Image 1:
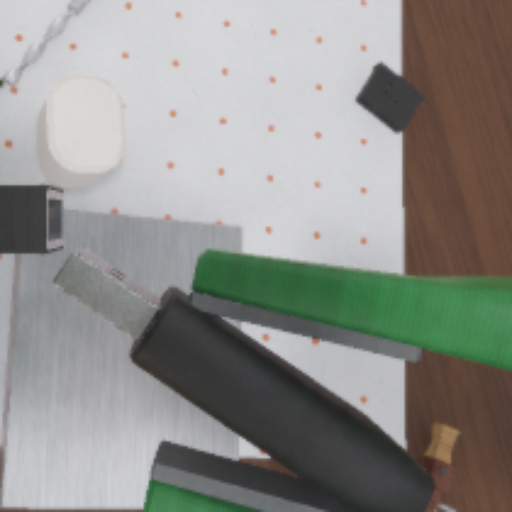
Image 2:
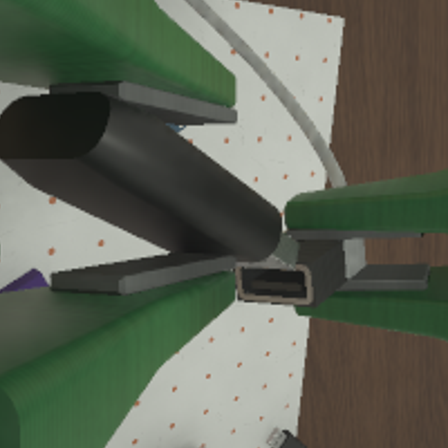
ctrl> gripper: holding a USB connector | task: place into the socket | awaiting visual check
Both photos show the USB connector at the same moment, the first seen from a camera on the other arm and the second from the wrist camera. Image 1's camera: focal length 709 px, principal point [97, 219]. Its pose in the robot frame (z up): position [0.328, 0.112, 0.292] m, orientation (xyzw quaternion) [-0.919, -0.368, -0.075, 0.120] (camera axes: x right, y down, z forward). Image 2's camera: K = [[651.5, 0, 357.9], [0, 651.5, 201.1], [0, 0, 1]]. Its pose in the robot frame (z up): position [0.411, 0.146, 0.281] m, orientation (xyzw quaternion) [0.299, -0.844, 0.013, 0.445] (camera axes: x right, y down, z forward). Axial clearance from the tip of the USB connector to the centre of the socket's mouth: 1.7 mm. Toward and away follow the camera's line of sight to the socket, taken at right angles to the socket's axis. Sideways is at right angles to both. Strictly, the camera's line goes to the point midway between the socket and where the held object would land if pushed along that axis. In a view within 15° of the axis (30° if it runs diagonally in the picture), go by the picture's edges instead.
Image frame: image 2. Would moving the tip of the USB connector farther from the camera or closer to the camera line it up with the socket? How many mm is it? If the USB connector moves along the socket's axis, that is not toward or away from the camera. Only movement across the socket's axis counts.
2.9 mm farther
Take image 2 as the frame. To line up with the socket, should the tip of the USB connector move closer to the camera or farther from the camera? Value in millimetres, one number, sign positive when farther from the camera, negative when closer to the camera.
2.9
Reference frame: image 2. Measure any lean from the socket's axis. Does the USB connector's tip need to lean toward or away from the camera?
It needs to lean toward the camera.
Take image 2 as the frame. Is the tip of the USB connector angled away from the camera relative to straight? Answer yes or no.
yes
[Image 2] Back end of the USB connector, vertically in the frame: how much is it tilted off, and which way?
28.1°, up
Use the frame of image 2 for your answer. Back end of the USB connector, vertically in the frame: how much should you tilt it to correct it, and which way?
28.1°, down
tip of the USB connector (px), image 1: [69, 263]
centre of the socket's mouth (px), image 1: [55, 219]
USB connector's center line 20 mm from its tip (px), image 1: [206, 356]
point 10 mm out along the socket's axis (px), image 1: [136, 219]
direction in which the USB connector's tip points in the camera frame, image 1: [-0.83, -0.55, 0.08]
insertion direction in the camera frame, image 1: [-1.00, 0.00, 0.09]
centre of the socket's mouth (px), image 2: [273, 282]
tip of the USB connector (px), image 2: [265, 254]
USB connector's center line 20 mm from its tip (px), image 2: [197, 214]
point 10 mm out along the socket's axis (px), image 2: [241, 304]
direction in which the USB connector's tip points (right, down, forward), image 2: [0.35, 0.35, 0.87]
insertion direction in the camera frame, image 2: [0.38, -0.23, 0.90]
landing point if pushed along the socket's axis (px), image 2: [270, 251]
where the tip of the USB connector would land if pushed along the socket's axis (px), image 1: [55, 263]
